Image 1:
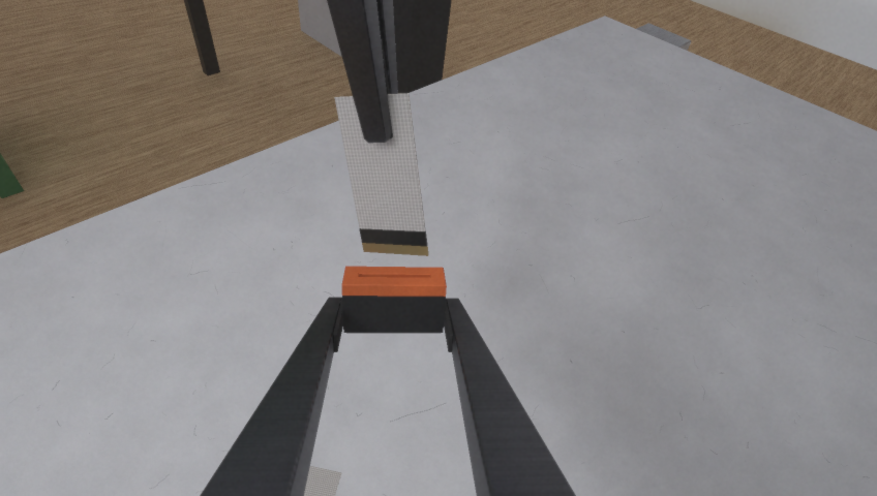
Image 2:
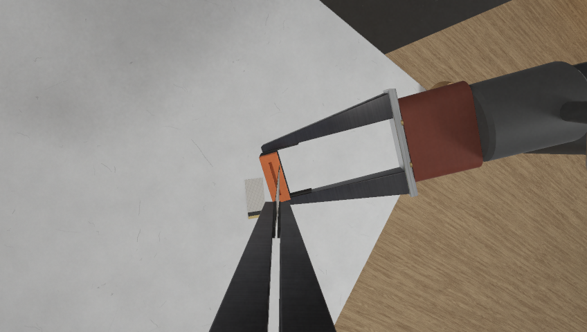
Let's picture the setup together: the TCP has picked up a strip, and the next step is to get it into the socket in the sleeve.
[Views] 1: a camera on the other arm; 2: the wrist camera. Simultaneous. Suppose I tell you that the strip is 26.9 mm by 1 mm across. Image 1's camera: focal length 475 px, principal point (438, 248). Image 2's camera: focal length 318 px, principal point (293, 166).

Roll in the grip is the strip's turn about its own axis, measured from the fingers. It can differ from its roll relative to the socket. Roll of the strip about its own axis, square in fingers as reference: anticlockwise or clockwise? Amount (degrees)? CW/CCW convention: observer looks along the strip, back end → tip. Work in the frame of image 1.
Clockwise, 4 degrees
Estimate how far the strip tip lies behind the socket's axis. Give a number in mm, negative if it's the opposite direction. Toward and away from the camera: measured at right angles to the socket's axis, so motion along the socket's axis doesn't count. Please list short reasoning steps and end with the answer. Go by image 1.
Image 1: tip at (395, 253), socket at (394, 275)
Image 2: tip at (277, 181), socket at (274, 179)
Let g be the gap along the axis, d the offset away from image 1's camera, and s the offset to the right in image 1
s ≈ 0.1 mm
In image 1 it looks 8.4 mm out along the axis: 0.85 g + 0.52 d = 8.4
In image 2 it looks 2.5 mm across the axis (right is positive): -0.92 d - 0.4 s = 2.5
Solving: g = 11.6 mm, d = -2.8 mm
Answer: -2.8
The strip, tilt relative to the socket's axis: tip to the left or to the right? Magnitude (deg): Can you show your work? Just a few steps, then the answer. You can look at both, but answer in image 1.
Tip at (395, 253)
30 mm back along its center line: (383, 178)
If it were straight, that would be at (396, 179)
The difference has a component of 13.1 px to the left
At about 2.84 px/mm, that's 13.1 / 2.84 = 4.6 mm
Its back end leans asin(4.6 / 30) = 9° that way, so its tip points to the right
Answer: Right, 9 degrees
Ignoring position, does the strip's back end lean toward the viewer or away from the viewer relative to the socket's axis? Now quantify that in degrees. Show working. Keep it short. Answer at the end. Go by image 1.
If it were straight, the strip would be seen about 61° from end-on
It's seen about 64° from end-on
Its back end leans 64 - 61 = 3° away from the viewer, so its tip points toward the viewer
Answer: Away, 3 degrees
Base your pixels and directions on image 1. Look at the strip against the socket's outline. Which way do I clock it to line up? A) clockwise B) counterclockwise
B
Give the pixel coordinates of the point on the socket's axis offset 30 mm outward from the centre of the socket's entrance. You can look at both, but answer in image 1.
(396, 206)
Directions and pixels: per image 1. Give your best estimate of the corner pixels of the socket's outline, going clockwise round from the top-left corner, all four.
(359, 273), (429, 274), (430, 277), (358, 276)
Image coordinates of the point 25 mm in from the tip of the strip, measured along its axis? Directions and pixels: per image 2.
(277, 195)
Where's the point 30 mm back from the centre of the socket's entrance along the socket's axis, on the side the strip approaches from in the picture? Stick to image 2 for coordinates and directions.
(273, 189)
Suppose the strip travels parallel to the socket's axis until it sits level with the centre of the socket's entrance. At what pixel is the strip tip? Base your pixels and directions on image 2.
(278, 177)
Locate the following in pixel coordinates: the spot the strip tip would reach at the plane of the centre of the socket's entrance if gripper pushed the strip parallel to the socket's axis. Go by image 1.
(395, 278)
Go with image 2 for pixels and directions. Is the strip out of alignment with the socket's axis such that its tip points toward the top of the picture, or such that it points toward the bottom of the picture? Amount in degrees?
Up, 9 degrees
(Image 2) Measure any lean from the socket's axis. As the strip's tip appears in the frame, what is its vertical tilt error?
Tip tilted up
